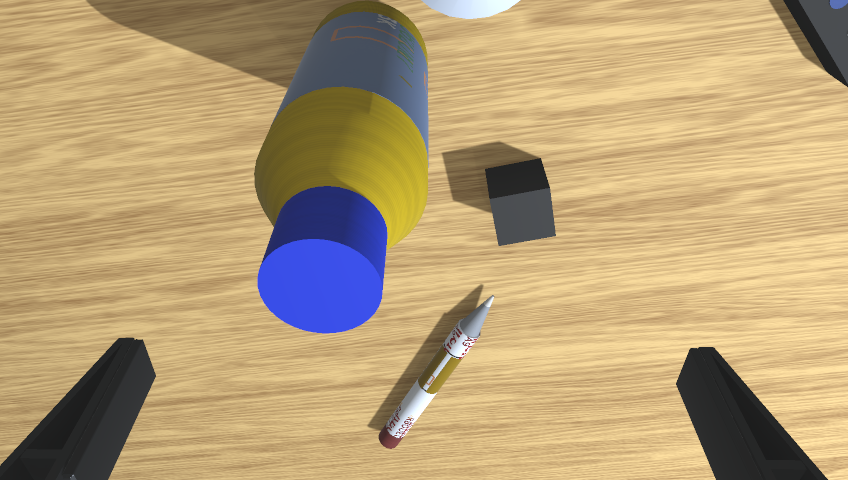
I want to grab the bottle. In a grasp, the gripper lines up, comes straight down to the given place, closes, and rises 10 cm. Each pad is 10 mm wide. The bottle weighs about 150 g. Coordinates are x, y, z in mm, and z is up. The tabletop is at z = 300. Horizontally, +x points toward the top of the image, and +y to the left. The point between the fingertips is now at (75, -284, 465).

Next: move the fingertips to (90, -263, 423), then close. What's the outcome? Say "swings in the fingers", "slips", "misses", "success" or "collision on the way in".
slips

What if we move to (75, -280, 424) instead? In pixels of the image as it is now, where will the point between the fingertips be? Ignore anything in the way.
(402, 234)

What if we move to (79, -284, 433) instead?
(418, 242)

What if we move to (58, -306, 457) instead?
(518, 385)
